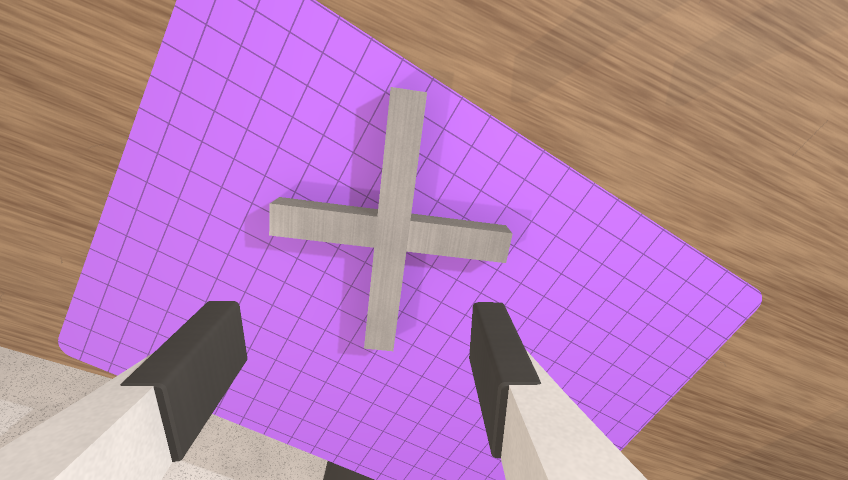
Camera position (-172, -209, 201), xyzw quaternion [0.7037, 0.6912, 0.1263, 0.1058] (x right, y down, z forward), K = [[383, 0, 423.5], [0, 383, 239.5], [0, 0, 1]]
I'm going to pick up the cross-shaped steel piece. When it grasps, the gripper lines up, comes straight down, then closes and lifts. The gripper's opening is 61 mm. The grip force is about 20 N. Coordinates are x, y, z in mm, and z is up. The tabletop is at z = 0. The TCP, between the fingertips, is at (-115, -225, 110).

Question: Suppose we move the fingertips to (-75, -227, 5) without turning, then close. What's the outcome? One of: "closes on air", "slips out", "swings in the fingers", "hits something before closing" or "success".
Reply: success

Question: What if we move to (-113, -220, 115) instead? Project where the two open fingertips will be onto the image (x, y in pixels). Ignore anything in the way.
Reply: (258, 348) and (491, 349)

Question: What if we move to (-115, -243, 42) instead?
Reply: (267, 246) and (407, 248)
